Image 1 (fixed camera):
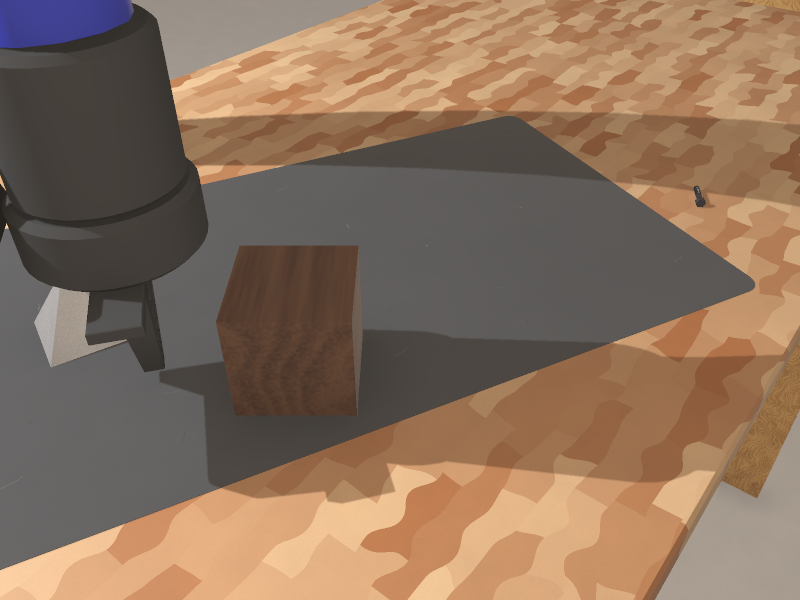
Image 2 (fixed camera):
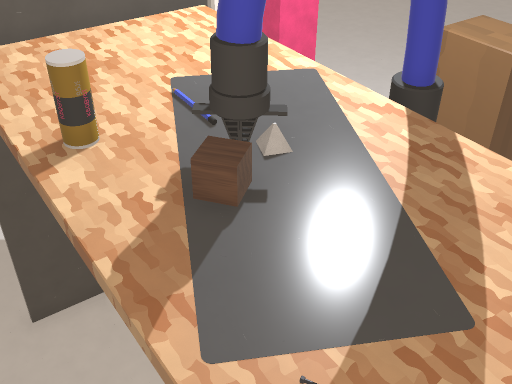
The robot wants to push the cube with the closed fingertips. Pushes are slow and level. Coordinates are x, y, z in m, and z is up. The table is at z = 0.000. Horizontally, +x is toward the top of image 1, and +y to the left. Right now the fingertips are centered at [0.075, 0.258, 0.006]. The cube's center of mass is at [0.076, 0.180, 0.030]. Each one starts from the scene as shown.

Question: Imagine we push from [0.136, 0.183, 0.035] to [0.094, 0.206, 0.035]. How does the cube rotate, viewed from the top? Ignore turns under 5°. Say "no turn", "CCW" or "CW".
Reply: CCW

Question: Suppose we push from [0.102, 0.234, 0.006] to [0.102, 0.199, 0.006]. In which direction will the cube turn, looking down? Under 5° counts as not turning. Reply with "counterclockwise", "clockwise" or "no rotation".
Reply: clockwise
